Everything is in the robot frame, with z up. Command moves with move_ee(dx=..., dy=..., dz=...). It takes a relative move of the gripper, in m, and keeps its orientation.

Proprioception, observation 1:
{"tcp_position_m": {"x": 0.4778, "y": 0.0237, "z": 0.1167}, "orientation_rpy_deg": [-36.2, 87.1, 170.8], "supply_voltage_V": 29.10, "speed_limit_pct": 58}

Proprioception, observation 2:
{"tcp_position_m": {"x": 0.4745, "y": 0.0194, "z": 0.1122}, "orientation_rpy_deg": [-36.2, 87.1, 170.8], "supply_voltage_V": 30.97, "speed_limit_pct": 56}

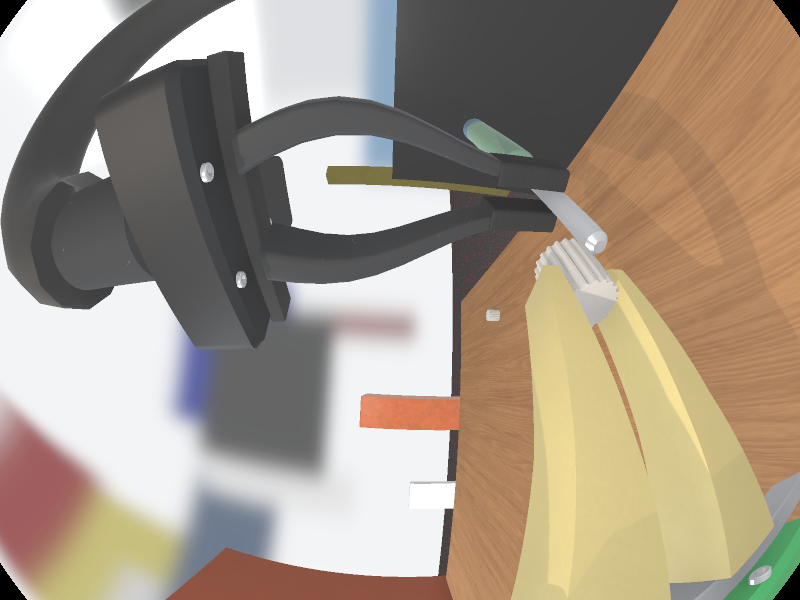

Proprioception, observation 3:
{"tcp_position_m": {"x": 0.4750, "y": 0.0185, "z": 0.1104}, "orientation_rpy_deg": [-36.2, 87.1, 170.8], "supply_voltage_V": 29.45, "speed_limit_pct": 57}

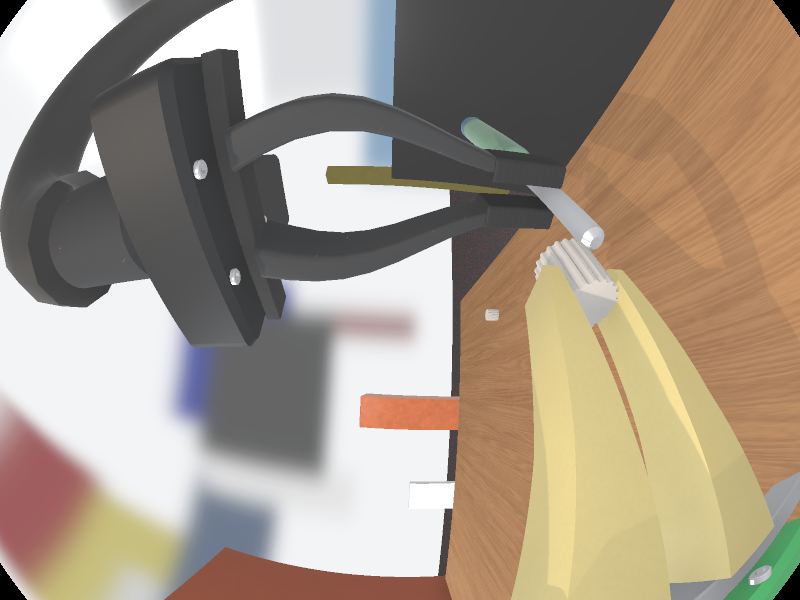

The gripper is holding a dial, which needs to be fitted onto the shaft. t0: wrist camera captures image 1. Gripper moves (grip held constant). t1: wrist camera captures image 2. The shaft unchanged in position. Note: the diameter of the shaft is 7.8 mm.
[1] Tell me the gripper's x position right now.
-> 0.4750 m
